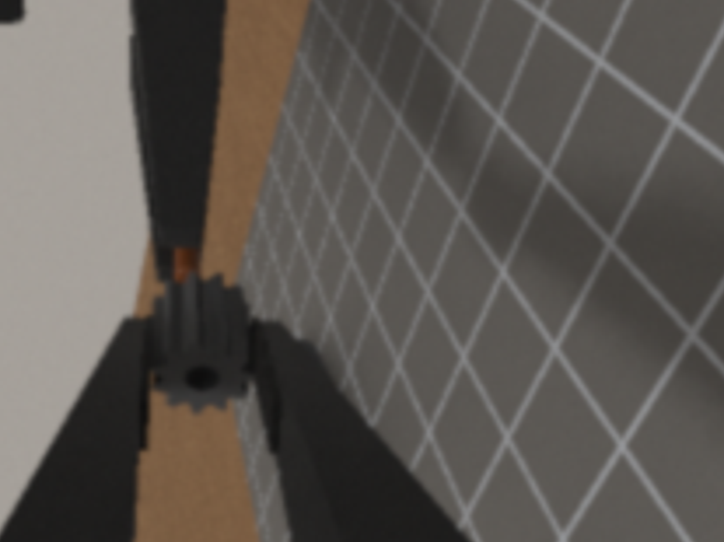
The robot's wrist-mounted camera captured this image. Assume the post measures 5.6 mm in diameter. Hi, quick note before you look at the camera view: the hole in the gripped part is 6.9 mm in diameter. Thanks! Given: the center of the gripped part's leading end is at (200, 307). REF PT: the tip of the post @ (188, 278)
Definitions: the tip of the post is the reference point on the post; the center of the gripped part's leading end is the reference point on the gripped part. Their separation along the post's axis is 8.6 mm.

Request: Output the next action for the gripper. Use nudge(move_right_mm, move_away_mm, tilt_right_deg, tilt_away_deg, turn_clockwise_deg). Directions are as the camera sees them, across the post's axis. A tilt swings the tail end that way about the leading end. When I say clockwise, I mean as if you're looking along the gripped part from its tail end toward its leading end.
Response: nudge(-2.4, -0.4, 0, 0, 0)

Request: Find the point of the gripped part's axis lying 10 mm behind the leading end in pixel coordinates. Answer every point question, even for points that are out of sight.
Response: (201, 341)

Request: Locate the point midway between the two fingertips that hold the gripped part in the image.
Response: (201, 338)

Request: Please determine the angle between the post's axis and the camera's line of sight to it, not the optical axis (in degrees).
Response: 41°

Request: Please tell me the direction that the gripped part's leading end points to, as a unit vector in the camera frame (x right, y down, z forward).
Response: [0.02, -0.59, 0.81]

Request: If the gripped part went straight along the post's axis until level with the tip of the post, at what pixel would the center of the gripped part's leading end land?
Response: (199, 279)

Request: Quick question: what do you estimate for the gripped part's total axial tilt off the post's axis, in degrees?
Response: 0°
